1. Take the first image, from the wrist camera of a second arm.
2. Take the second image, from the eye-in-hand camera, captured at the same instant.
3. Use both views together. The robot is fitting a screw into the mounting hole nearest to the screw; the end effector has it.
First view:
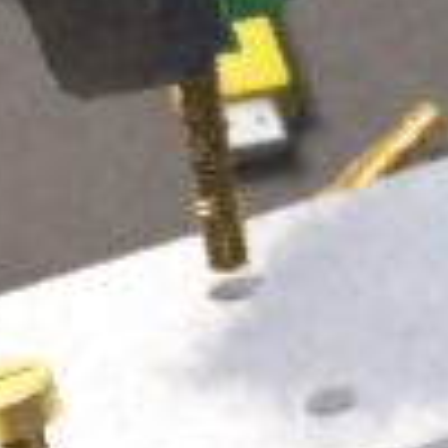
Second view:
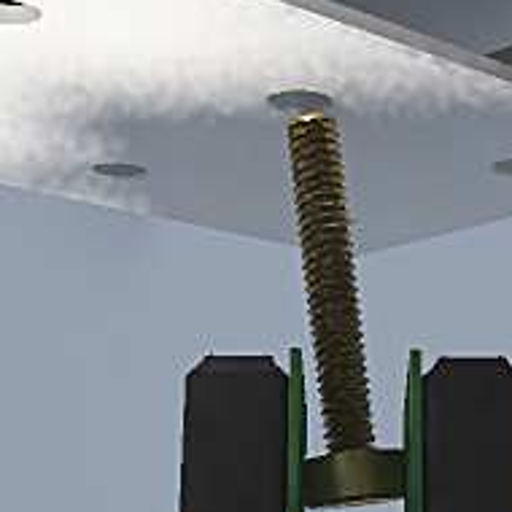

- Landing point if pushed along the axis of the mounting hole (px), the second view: [311, 99]
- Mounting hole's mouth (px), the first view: [233, 288]
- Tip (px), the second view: [311, 121]
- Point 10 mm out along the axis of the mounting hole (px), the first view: [207, 184]
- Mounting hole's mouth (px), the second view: [299, 102]
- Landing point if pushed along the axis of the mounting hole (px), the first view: [232, 282]
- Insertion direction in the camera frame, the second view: [0.01, -0.99, 0.14]
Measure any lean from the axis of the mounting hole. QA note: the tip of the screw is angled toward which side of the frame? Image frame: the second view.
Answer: Left
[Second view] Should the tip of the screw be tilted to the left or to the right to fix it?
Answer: The tip should be tilted to the right.
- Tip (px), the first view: [228, 266]
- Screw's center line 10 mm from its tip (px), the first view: [210, 156]
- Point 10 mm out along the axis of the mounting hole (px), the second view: [297, 233]
